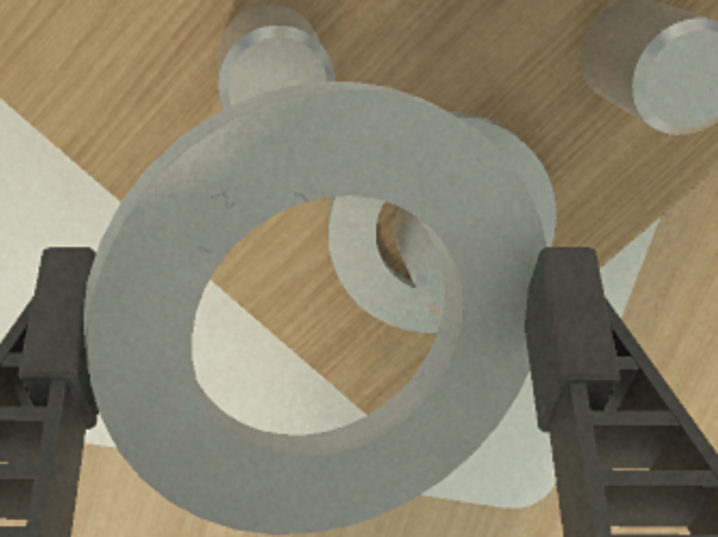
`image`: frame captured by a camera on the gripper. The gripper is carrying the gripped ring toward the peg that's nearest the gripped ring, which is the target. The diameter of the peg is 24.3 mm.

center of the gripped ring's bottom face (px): (318, 315)
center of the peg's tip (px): (277, 87)
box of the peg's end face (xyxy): [228, 37, 326, 136]
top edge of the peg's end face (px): (278, 37)
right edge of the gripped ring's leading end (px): (526, 290)
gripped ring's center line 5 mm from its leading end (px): (331, 332)
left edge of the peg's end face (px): (228, 88)
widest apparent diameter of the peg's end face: 100 px
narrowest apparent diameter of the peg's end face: 98 px
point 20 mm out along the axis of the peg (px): (283, 110)
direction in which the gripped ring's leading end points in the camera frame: [-0.27, -0.40, 0.88]
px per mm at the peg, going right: 4.9
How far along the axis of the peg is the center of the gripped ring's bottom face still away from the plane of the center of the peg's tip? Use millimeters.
Can't tell exactly when looking along the axis: roughly 88 to 110 mm. A look from the side would settle it.
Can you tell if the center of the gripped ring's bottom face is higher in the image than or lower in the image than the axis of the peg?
lower
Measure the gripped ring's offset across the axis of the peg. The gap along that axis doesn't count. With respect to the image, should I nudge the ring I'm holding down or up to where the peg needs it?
up
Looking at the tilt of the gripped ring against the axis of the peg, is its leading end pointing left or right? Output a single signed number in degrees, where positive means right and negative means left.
-13
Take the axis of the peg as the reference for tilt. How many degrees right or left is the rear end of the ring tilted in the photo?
13° right.
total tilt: 13°
